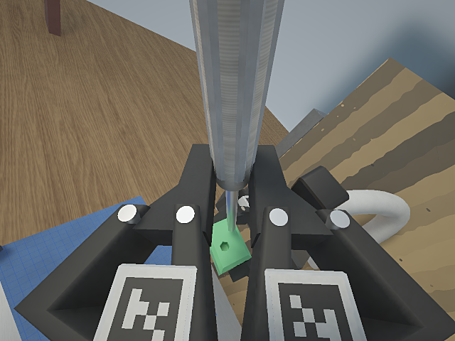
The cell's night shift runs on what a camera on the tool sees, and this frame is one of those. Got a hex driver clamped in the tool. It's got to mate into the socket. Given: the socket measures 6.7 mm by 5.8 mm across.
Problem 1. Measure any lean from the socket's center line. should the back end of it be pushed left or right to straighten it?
right
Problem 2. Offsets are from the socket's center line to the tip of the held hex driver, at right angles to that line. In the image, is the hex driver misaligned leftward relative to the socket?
No
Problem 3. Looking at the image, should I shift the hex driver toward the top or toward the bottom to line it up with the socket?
Shift it toward the bottom of the image.
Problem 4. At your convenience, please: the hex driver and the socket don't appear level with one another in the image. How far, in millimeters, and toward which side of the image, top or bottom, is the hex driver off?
Toward the top, 11 mm
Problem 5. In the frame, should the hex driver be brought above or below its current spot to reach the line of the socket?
Below
